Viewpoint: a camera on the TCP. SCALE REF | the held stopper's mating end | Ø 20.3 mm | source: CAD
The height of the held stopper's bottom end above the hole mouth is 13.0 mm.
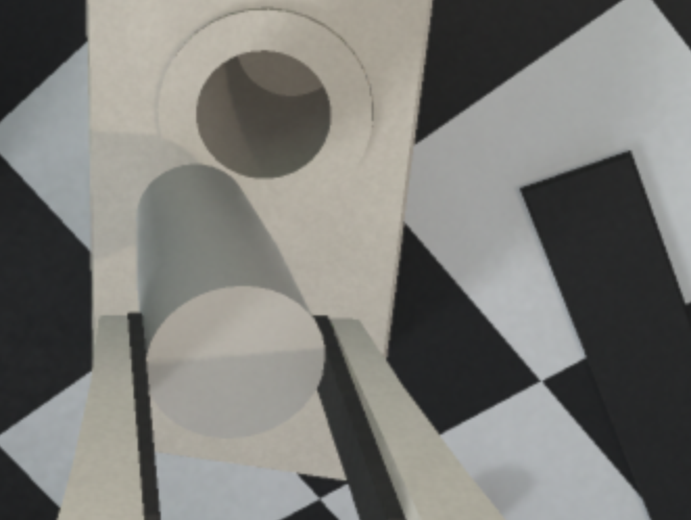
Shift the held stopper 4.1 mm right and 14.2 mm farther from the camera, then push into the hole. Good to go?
Not yet. That move goes the wrong way. Swing the held stopper's rear end 16.4° left and 5.4° farther from the camera, pivoting on its leading end. Move the held stopper 4.1 mm right and 14.2 mm closer to the camera. Then push it straight in.
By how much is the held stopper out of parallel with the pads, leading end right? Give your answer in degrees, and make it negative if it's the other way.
-2.1
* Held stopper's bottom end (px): (191, 215)
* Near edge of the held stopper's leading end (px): (210, 166)
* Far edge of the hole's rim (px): (237, 173)
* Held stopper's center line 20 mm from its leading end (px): (209, 276)
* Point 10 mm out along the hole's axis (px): (253, 138)
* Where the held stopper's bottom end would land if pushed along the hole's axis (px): (206, 183)
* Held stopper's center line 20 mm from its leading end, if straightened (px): (165, 273)
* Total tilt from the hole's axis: 17.2°
